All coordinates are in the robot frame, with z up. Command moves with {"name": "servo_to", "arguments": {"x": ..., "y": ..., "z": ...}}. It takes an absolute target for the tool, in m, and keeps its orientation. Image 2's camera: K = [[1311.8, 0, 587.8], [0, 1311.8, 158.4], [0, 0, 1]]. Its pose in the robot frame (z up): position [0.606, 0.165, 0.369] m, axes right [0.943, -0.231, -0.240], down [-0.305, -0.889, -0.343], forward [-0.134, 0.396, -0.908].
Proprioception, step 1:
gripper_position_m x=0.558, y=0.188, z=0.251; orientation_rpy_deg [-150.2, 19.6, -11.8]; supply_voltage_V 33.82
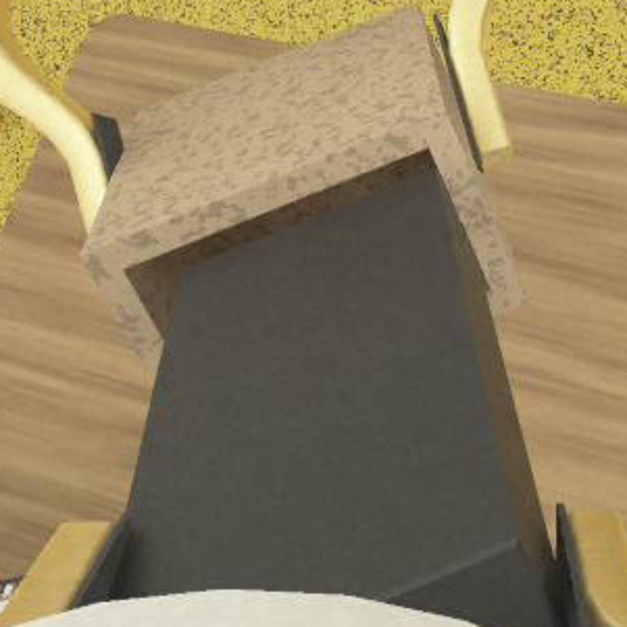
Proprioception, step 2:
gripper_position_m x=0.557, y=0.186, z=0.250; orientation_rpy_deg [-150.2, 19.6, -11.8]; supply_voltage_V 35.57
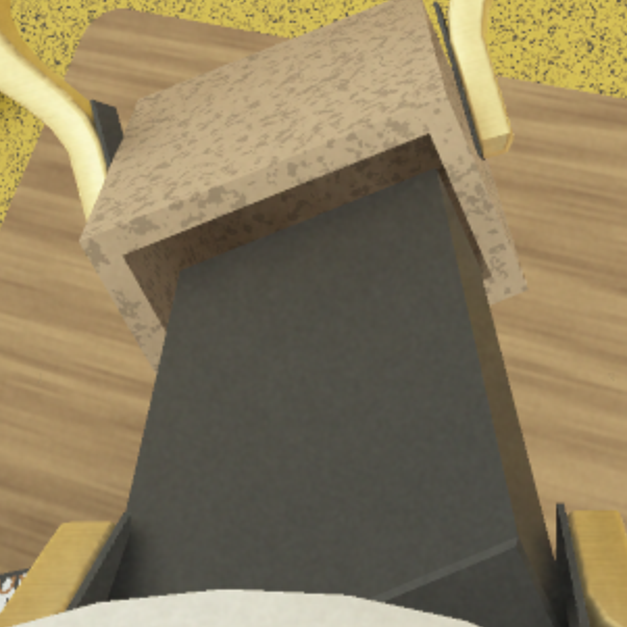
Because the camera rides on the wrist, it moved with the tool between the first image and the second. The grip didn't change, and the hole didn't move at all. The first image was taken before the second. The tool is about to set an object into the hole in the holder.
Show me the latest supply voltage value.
35.57 V
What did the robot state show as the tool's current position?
x=0.557, y=0.186, z=0.250
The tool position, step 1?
x=0.558, y=0.188, z=0.251
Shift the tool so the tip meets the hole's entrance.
{"name": "servo_to", "arguments": {"x": 0.553, "y": 0.188, "z": 0.247}}
